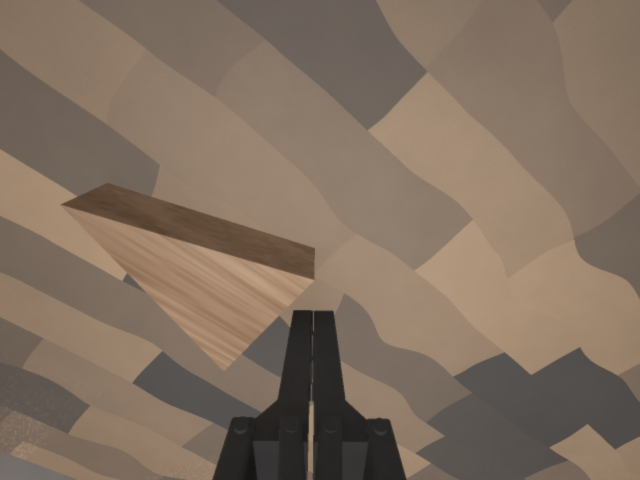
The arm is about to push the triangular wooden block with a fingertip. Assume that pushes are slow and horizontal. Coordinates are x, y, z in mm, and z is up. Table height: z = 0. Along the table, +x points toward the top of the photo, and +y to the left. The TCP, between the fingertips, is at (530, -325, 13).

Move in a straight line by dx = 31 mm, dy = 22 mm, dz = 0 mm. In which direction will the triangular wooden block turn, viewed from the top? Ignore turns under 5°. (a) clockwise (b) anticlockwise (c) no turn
b

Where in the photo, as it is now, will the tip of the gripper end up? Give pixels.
(262, 272)
